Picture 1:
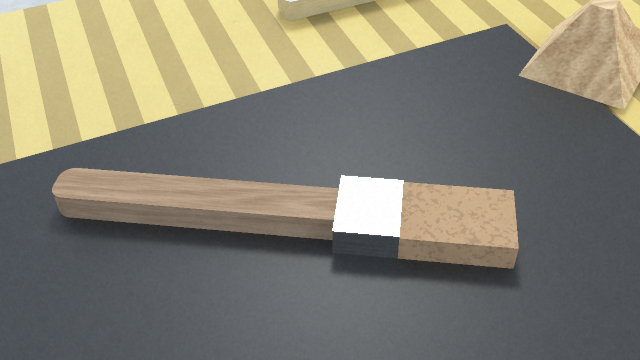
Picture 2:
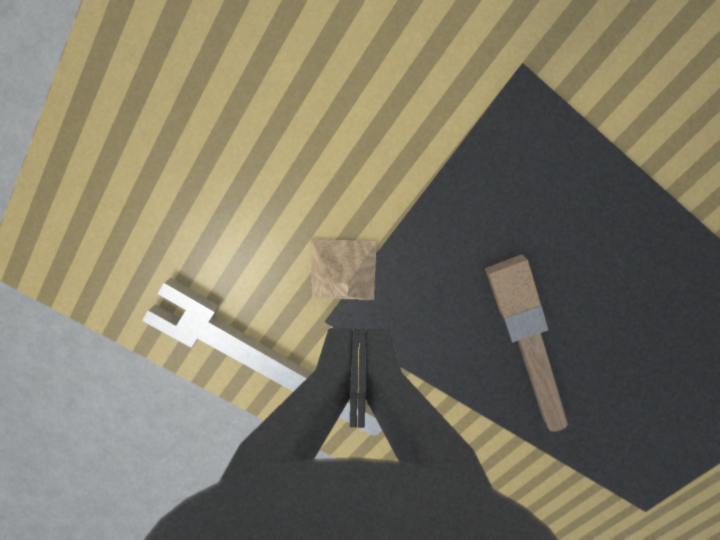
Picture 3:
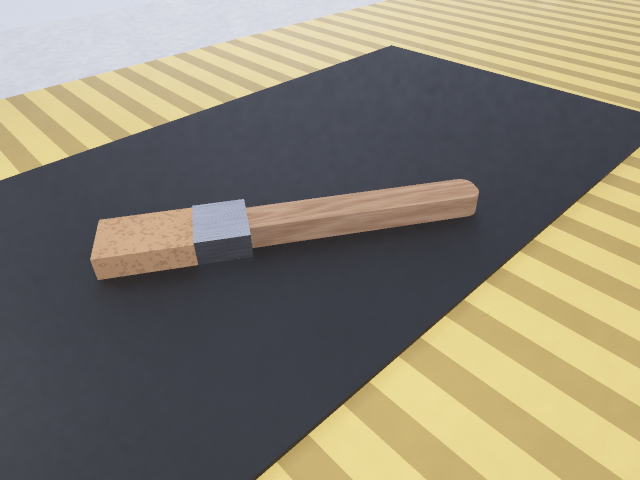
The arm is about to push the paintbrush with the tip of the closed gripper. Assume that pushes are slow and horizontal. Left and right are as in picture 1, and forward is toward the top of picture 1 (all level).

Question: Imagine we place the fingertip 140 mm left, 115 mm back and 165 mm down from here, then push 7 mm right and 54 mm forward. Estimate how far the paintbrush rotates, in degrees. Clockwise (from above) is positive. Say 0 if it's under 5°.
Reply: -24
